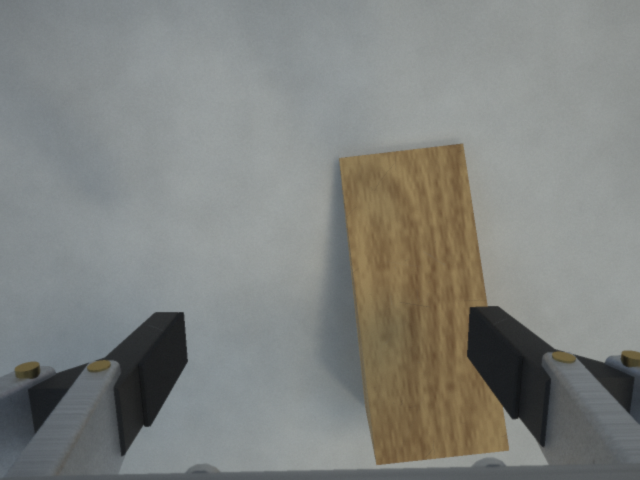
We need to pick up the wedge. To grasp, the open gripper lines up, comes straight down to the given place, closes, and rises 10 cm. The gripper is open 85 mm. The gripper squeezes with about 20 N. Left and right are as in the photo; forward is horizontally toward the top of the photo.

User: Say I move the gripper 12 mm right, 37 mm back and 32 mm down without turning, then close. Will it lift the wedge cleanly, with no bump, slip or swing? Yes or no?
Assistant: No

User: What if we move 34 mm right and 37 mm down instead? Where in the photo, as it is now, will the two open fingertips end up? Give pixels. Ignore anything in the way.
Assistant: [301, 296] and [523, 292]

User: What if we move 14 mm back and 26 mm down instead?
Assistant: [208, 342] and [441, 338]

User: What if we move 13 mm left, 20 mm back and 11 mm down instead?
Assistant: [160, 379] and [414, 375]

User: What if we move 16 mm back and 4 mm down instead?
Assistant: [192, 377] and [460, 372]

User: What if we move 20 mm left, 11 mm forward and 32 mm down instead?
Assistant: [153, 271] and [387, 267]

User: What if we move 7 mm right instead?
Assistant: [209, 336] and [490, 331]

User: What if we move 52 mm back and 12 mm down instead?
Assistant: [204, 461] and [446, 456]

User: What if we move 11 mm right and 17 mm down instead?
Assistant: [233, 315] and [484, 311]
